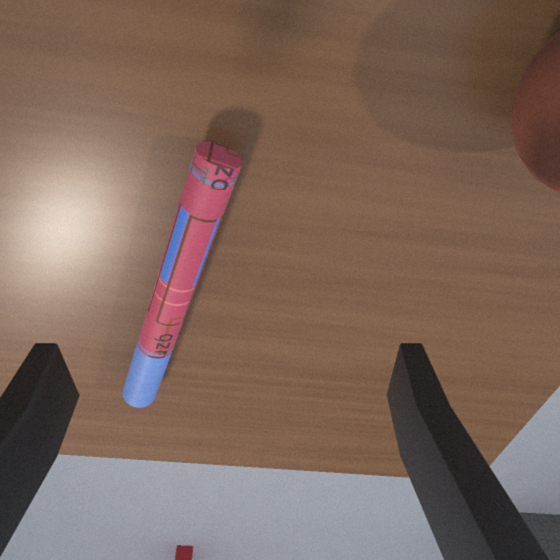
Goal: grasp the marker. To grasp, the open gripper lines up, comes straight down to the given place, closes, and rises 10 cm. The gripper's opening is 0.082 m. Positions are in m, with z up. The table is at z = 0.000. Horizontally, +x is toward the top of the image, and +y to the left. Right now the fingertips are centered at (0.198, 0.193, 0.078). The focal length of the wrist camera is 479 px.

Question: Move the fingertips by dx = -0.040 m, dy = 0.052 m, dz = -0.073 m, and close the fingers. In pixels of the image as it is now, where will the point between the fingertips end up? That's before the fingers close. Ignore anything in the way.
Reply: (126, 295)

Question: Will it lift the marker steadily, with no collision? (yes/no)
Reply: yes

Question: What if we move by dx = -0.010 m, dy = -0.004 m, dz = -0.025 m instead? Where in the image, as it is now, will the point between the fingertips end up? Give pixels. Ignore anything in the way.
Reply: (252, 326)

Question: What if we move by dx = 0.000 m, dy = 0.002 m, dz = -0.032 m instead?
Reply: (231, 286)
